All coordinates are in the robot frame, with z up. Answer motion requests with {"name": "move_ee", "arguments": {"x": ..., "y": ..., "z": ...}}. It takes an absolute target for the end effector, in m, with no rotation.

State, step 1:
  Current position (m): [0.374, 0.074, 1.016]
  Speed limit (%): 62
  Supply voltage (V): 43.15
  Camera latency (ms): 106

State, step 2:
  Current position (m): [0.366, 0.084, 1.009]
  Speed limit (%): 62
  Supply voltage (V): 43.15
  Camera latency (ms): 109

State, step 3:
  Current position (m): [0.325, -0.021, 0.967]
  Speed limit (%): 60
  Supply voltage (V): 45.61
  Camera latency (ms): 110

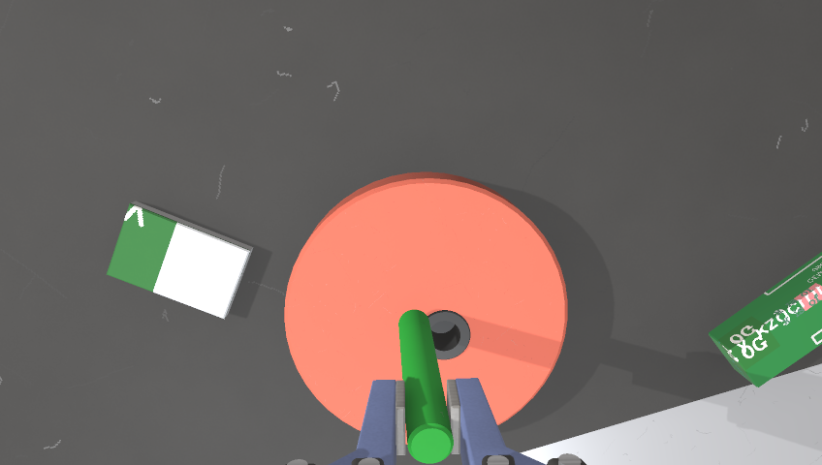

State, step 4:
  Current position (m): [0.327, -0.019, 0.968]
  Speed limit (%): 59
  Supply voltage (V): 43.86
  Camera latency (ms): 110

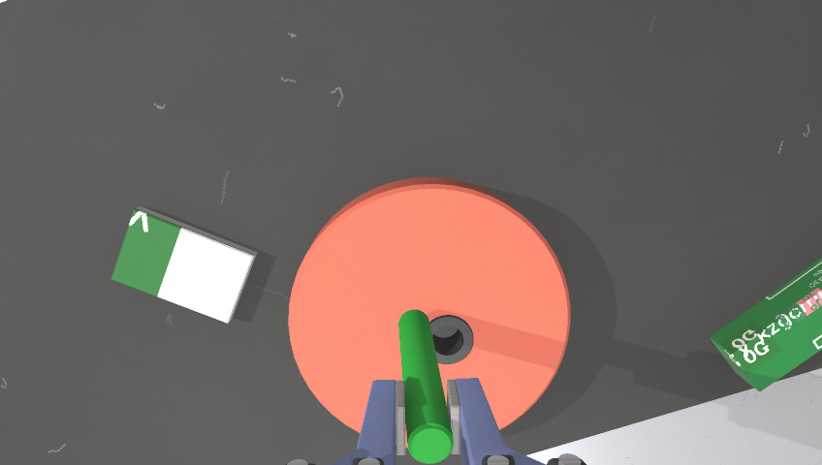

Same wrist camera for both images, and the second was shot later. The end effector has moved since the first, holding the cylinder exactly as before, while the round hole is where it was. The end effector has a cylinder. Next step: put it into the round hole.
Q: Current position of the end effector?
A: [0.327, -0.019, 0.968]
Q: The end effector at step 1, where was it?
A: [0.374, 0.074, 1.016]
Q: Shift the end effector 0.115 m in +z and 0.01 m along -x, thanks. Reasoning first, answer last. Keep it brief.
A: Now at [0.327, -0.019, 0.968]
Move by [-0.010, 0.000, 0.115]
x: 0.327 - 0.010 = 0.317
y: -0.019 + 0.000 = -0.019
z: 0.968 + 0.115 = 1.083
=> {"name": "move_ee", "arguments": {"x": 0.317, "y": -0.019, "z": 1.083}}
